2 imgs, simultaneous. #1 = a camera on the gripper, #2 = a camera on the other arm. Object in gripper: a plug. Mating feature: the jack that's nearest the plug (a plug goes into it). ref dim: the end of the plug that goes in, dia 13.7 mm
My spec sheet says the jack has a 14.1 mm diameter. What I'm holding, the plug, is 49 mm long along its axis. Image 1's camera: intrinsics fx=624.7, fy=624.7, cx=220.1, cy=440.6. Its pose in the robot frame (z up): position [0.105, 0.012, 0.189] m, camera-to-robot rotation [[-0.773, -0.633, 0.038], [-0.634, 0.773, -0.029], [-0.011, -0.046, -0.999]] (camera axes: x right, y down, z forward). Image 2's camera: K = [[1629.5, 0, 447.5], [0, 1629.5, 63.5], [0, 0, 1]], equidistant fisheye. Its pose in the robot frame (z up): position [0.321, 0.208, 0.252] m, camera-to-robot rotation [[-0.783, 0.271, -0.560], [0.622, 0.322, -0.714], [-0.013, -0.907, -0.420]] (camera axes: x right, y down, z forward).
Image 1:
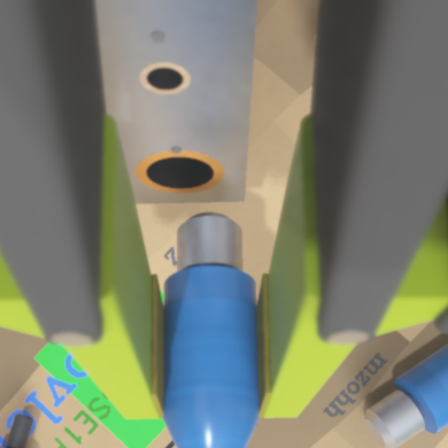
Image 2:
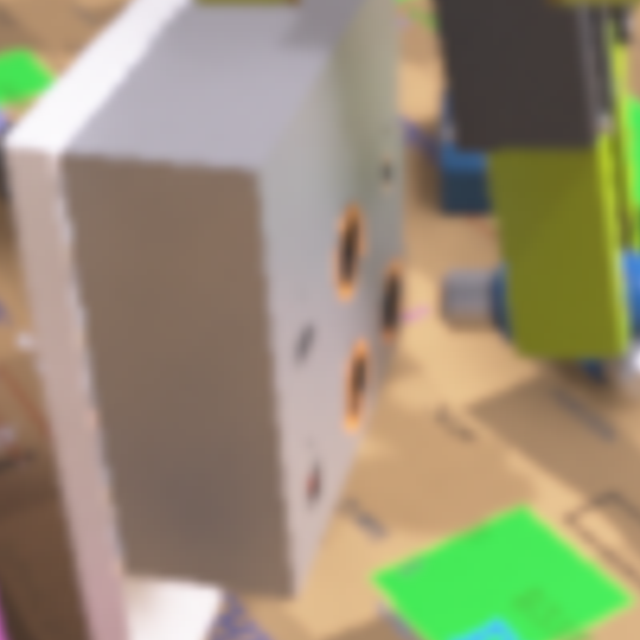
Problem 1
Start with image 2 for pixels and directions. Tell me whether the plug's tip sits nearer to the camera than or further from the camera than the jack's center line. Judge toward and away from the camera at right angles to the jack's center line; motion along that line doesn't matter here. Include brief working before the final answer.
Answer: Image 2: tip at [442, 301], jack at [391, 301]
Image 1: tip at [209, 224], jack at [180, 173]
Let g be the gap along the axis, d the offset away from image 2's camera, and s the offset downward in image 2
s ≈ -1.1 mm
In image 2 it looks 10.9 mm out along the axis: 0.98 g + 0.2 d = 10.9
In image 1 it looks 6.0 mm across the axis (right is positive): 0.87 d - 0.5 s = 6.0
Solving: g = 9.8 mm, d = 6.3 mm
Final answer: further

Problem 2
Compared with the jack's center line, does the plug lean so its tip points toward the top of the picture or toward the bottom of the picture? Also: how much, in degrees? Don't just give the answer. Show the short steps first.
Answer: Tip at [442, 301]
30 mm back along its center line: [579, 298]
If it were straight, that would be at [580, 313]
The difference has a component of 14.8 px toward the top of the picture
At about 4.7 px/mm, that's 14.8 / 4.7 = 3.1 mm
Its tail end leans asin(3.1 / 30) = 6° that way, so its tip points toward the bottom of the picture
Final answer: 6° down

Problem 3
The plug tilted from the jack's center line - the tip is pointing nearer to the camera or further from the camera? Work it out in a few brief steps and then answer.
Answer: If it were straight, the plug would be seen about 80° from end-on
It's seen about 76° from end-on
Its tail end leans 80 - 76 = 4° nearer to the camera, so its tip points further from the camera
Final answer: further

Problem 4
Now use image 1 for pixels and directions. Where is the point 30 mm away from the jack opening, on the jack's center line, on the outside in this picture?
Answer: [182, 316]

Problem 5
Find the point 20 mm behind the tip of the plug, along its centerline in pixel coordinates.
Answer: [210, 314]

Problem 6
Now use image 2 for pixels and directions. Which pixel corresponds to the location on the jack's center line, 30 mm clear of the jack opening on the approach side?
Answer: [531, 314]

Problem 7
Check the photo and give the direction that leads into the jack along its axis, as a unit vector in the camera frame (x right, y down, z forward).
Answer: [-0.98, -0.07, 0.18]

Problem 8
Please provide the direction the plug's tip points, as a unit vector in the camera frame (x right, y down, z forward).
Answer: [-0.97, 0.05, 0.24]

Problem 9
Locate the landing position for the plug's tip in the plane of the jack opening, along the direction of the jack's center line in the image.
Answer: [397, 296]

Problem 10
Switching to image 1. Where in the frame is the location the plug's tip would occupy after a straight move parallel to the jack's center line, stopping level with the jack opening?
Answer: [208, 178]
